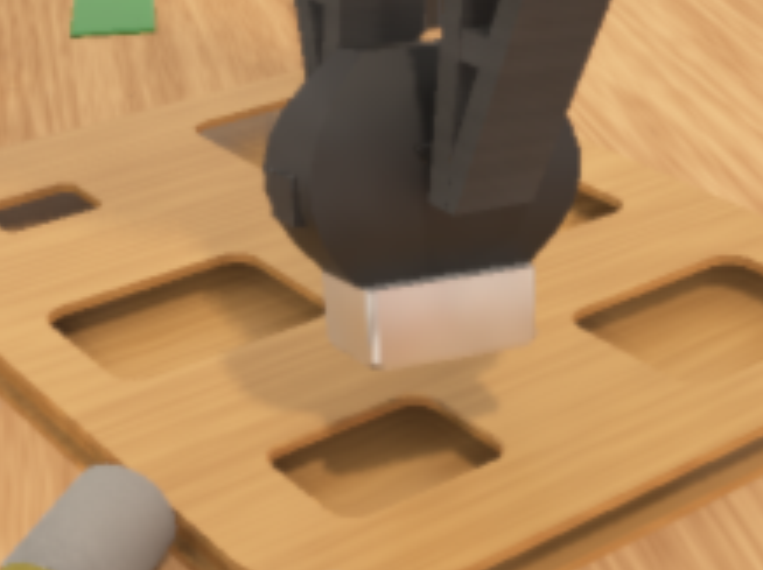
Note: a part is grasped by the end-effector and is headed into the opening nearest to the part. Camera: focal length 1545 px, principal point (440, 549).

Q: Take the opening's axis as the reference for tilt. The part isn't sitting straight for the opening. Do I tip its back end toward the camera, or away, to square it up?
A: Toward

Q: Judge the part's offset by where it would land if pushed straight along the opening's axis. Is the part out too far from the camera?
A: Yes

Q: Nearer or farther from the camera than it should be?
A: farther

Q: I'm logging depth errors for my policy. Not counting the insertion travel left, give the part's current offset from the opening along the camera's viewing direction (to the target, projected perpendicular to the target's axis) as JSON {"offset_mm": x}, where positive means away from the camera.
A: {"offset_mm": 5.5}

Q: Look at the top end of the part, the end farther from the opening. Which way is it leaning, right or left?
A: Left

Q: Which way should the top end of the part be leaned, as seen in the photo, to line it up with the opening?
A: Right

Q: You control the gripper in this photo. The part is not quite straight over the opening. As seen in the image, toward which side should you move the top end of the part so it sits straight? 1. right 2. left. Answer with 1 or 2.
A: 1

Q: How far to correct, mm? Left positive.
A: 6.3 mm
